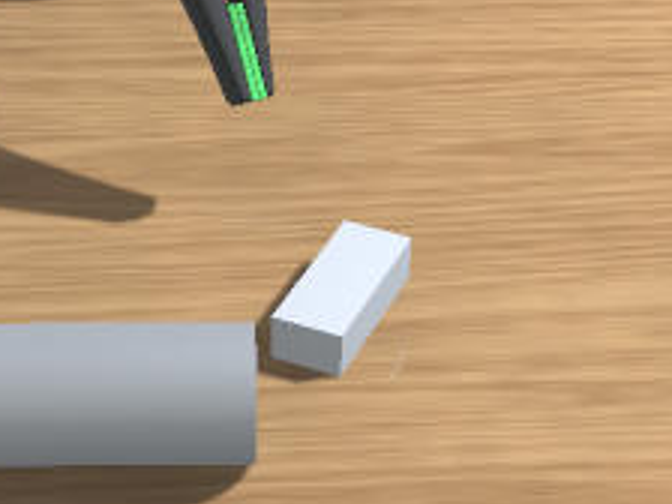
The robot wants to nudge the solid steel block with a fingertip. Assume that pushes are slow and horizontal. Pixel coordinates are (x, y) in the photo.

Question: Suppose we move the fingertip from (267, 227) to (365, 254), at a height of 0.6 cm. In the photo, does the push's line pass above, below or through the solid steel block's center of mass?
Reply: Above it

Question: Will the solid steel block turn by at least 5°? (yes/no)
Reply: yes
